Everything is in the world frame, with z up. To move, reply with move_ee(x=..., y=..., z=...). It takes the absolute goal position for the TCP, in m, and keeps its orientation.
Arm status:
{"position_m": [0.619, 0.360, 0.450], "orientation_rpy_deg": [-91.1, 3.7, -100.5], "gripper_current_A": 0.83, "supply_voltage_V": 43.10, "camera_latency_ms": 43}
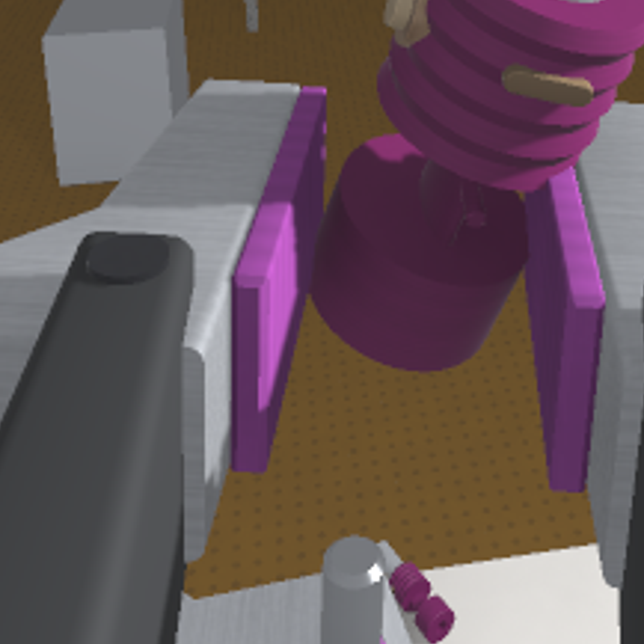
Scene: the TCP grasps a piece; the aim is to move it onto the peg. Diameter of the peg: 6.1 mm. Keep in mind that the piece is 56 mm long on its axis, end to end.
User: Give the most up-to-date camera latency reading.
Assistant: 43 ms

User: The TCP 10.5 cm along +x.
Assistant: move_ee(x=0.724, y=0.360, z=0.450)
